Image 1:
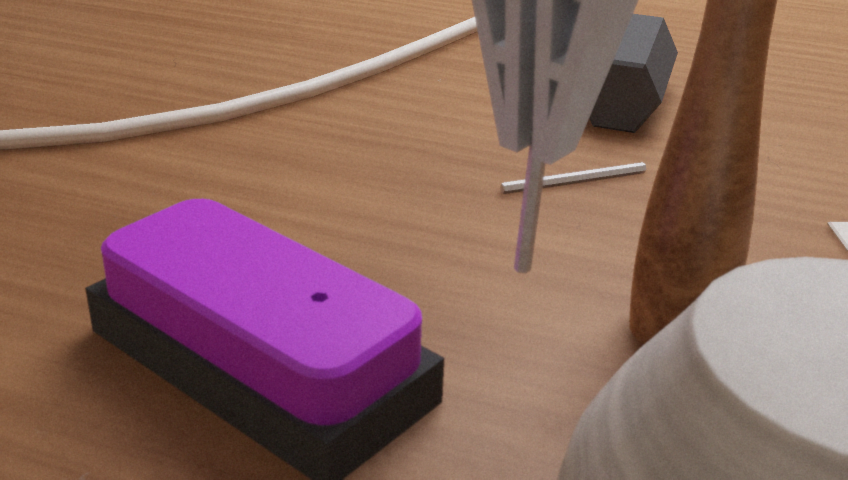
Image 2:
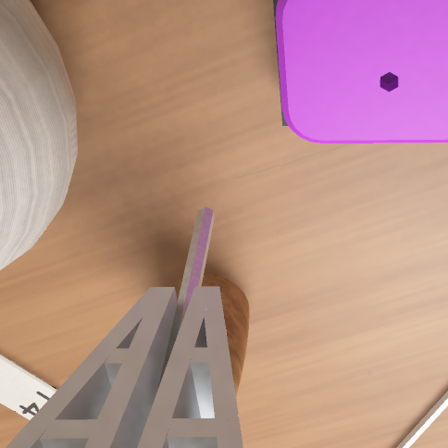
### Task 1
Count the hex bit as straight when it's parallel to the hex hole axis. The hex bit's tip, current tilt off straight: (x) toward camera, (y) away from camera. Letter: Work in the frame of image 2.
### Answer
x
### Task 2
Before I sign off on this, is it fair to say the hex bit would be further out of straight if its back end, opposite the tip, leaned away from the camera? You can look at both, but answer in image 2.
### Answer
Yes
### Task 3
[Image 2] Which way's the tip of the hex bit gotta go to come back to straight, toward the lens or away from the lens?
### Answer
Away
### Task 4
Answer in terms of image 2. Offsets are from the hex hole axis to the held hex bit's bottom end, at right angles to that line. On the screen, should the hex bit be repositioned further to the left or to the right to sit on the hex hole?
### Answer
It should be repositioned further to the right.
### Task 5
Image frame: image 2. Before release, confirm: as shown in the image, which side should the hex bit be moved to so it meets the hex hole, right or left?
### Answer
Right
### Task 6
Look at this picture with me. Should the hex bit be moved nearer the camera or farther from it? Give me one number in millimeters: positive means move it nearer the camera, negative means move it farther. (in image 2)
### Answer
+27.2 mm
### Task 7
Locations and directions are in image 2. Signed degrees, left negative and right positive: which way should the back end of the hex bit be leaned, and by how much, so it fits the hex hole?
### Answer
-2°
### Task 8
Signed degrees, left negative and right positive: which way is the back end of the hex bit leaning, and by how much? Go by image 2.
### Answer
+2°
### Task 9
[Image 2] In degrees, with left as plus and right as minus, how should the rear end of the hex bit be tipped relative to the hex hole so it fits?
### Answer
+2°
